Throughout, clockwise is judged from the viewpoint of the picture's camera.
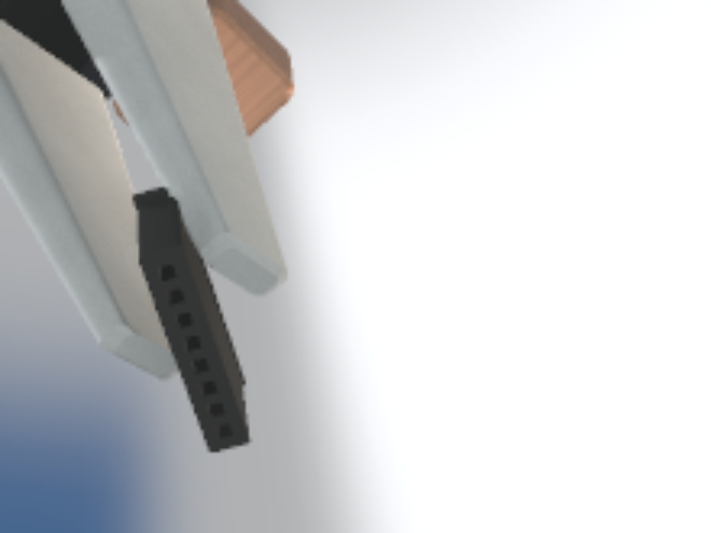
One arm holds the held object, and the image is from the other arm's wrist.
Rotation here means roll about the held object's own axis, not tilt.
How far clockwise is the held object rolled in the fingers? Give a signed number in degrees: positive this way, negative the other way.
28
